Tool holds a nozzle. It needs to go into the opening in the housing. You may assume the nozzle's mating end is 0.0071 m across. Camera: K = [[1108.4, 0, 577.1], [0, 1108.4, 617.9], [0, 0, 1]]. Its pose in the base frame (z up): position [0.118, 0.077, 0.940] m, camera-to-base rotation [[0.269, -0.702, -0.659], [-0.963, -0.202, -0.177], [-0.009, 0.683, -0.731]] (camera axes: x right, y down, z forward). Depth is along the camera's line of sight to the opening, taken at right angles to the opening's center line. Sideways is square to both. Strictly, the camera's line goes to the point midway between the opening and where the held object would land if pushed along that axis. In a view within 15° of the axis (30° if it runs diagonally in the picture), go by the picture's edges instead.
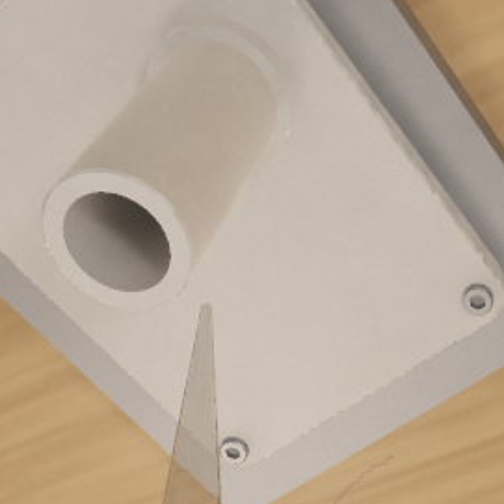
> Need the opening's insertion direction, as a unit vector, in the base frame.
[0.00, 0.00, -1.00]

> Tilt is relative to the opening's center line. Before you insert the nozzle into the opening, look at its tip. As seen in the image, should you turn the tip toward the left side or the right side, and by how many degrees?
The right side, 10 degrees

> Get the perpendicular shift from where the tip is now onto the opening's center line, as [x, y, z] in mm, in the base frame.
[4.7, 12.1, 0.0]

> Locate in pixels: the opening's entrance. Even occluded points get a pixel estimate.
(117, 243)

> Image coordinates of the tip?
(206, 308)

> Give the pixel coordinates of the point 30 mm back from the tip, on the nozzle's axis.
(197, 440)

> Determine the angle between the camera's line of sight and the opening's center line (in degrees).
32°

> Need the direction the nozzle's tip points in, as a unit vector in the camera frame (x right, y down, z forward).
[-0.20, -0.69, 0.69]

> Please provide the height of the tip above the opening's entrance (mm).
2.3 mm

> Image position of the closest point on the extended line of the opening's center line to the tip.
(111, 251)

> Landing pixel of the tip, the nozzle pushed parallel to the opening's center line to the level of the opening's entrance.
(210, 299)

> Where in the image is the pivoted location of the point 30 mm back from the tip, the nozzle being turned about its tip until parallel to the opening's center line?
(139, 435)
